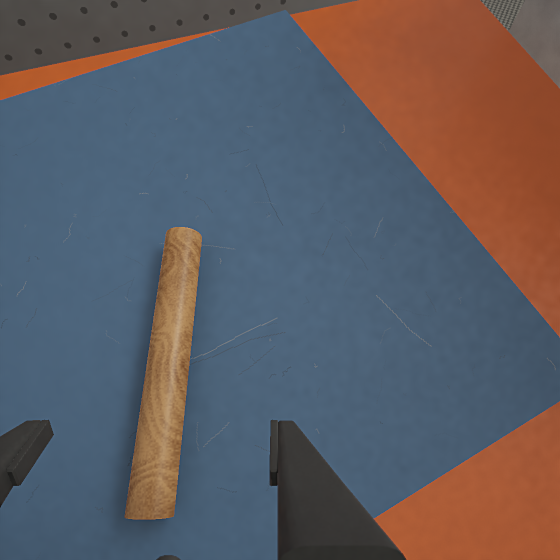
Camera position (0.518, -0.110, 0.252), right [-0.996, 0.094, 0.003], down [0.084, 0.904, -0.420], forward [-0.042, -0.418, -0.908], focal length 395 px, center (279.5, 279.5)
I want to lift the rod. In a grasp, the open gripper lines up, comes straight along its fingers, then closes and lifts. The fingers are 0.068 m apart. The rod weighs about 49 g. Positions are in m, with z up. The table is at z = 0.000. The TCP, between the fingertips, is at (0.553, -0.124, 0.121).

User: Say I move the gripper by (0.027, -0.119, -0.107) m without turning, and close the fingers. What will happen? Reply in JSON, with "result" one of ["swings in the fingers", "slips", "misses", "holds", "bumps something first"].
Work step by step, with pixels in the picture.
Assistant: Open fingertips: (118, 257) and (218, 257)
Their height above the table: 0.014 m
Way in: clear.
The fingers overlap it by 0.020 m from their tips.
Width at the pads: 0.024 m
Once gripped, the pads press on it head-on.
Weight: about 49 g
Center of mass: (169, 355)
The pads can hold that.
Answer: {"result": "holds"}

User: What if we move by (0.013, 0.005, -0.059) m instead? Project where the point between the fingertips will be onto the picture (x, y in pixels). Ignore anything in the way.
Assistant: (166, 451)

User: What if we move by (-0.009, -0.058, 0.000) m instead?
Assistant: (191, 260)
